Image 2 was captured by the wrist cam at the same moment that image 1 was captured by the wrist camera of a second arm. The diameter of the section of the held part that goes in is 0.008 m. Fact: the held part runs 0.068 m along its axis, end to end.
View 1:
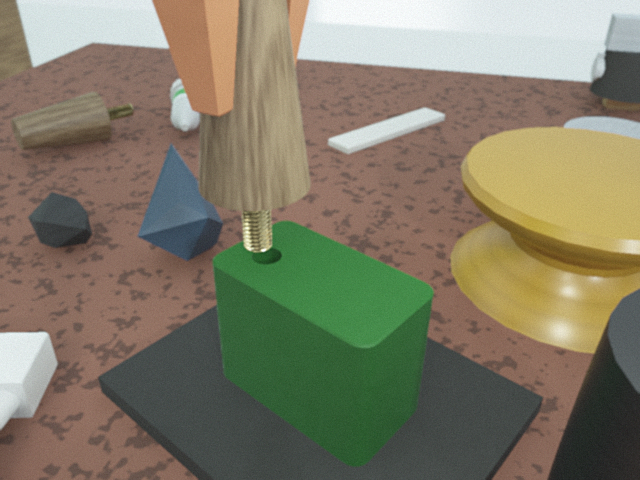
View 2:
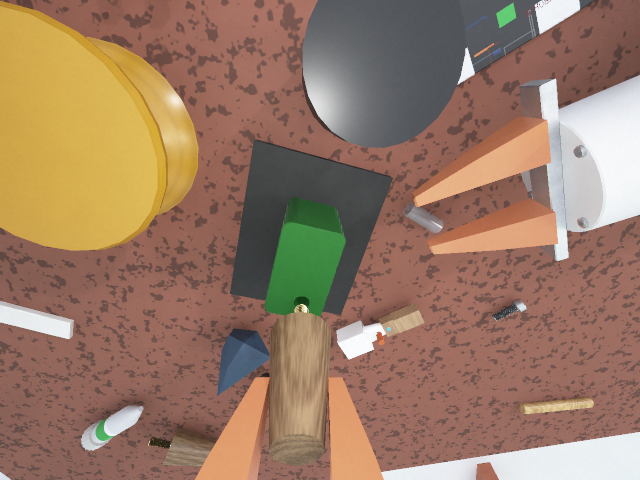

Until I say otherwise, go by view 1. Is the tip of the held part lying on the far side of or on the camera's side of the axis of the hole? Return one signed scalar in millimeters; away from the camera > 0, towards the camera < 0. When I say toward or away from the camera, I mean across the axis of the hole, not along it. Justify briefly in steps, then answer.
View 1: leading end at [258, 245], hole at [266, 255]
View 2: leading end at [301, 309], hole at [301, 302]
Let g be the gap along the axis, d the offset away from view 1's camera, and s the offset to the right in view 1
s ≈ -2.2 mm
In view 1 it looks 3.1 mm out along the axis: 0.83 g + 0.55 d = 3.1
In view 2 it looks 0.1 mm across the axis (right is positive): -0.81 d - 0.58 s = 0.1
Solving: g = 2.8 mm, d = 1.5 mm
=> +1.5
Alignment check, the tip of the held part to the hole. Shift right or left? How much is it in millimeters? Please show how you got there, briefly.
Leading end at [258, 245], hole at [266, 255]
Gap along the axis ≈ 2.7 mm
Pushed straight in, it lands at [258, 253]
Its miss has a component of 7.9 px left
Scale that way ≈ 3.54 px/mm
Offset = 7.9 / 3.54 = 2.2 mm
=> 2.2 mm right
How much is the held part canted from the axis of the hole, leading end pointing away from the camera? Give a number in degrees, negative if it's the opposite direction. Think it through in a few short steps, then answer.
If it were straight, the held part would be seen about 57° from end-on
It's seen about 57° from end-on
Its tail end leans 57 - 57 = 0°
=> 0
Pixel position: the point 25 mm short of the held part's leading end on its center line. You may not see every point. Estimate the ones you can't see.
[253, 164]
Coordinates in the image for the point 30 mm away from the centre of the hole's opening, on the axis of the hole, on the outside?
[262, 157]
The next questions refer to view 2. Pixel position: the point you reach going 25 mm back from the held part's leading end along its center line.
[300, 345]
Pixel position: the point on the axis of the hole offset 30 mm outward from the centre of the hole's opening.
[300, 345]
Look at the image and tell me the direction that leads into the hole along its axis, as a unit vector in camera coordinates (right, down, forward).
[-0.04, -0.42, 0.90]
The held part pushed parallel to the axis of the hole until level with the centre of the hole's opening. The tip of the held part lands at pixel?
[301, 306]
